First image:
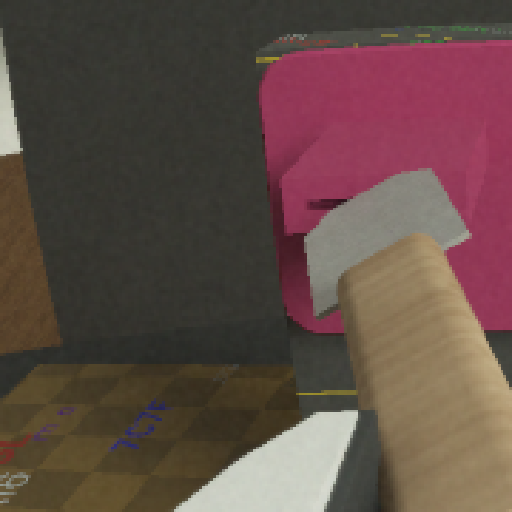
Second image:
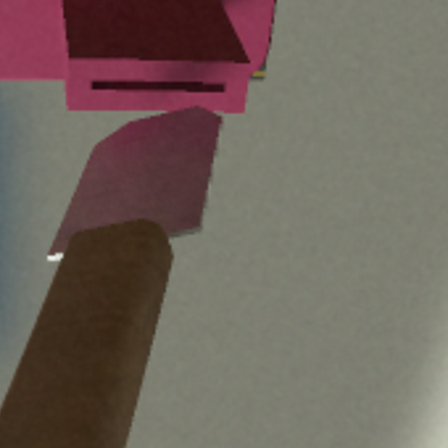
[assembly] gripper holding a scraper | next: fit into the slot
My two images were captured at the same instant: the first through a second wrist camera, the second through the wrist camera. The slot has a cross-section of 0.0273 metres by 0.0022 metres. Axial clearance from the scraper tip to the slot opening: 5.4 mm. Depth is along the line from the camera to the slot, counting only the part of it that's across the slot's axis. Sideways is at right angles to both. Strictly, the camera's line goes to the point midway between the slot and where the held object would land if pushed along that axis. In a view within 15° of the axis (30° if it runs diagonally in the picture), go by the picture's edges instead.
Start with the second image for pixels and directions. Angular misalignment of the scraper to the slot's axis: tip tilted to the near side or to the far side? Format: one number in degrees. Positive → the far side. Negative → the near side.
5

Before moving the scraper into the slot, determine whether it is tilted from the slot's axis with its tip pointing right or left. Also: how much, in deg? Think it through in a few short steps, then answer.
Tip at (163, 114)
50 mm back along its center line: (117, 260)
If it were straight, that would be at (204, 269)
The difference has a component of 81.7 px left
At about 6.43 px/mm, that's 81.7 / 6.43 = 12.7 mm
Its rear end leans asin(12.7 / 50) = 15° that way, so its tip points right
=> Right, 15 deg

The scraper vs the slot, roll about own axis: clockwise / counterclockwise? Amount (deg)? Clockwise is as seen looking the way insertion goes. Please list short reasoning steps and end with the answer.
Across its tip, its midline runs from (130, 122) to (197, 106)
Matched to the slot, that would run from (128, 109) to (199, 119)
So it's rolled about 24° counterclockwise
=> Counterclockwise, 24 deg

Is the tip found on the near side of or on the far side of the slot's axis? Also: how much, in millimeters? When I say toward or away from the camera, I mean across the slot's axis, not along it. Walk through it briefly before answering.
The second image: tip at (163, 114), slot at (159, 86)
The first image: tip at (364, 193), slot at (373, 202)
Let g be the gap along the axis, d the offset away from the second image's camera, and s the offset to the right in the second image
s ≈ -0.7 mm
In the second image it looks 5.7 mm out along the axis: 0.47 g + 0.88 d = 5.7
In the first image it looks -0.7 mm out along the axis: 0.34 g - 0.58 d + 0.74 s = -0.7
Solving: g = 5.5 mm, d = 3.5 mm
=> Far side, 3.5 mm

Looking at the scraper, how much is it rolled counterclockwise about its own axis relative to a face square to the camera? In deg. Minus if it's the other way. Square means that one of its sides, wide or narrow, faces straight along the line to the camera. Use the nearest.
34

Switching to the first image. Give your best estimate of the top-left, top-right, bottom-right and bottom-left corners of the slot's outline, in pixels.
(305, 200), (443, 194), (443, 205), (306, 211)

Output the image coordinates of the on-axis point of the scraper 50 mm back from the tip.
(395, 286)

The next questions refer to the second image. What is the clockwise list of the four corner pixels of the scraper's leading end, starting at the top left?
(129, 121), (197, 105), (197, 107), (130, 123)

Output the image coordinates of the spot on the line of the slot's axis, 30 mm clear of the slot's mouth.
(180, 163)

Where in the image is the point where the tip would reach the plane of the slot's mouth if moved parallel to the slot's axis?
(160, 102)

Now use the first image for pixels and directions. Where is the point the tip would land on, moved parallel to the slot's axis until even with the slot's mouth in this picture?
(369, 185)

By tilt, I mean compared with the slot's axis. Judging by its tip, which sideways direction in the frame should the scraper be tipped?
Right

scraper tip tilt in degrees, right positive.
-13
